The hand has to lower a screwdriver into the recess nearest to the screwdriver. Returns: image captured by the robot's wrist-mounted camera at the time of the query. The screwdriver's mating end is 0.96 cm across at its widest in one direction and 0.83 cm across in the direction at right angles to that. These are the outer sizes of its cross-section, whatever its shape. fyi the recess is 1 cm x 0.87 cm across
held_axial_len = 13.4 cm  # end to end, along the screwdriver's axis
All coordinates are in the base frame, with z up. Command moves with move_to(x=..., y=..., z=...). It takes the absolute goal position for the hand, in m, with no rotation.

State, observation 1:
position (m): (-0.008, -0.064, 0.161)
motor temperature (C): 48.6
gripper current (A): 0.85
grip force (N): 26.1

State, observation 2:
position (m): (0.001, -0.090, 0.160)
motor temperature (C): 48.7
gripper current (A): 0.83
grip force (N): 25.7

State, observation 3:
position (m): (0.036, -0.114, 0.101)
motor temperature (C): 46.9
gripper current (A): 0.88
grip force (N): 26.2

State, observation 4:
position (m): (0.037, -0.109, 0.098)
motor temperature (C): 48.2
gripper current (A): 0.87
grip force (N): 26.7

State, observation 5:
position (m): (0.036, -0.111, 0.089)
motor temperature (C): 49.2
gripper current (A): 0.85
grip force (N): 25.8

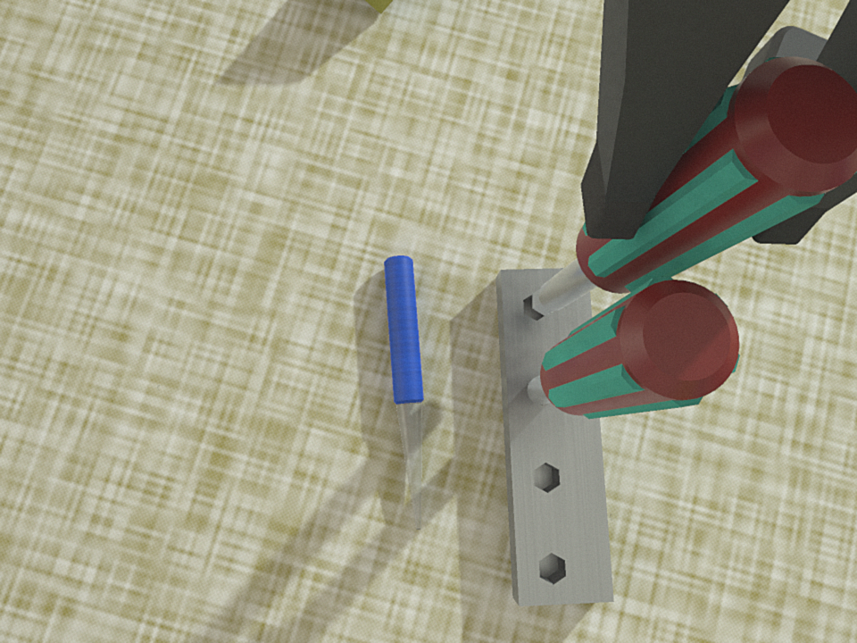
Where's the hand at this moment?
(0.036, -0.111, 0.089)

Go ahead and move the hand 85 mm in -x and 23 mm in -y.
move_to(x=-0.049, y=-0.134, z=0.089)

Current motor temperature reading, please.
49.2 C
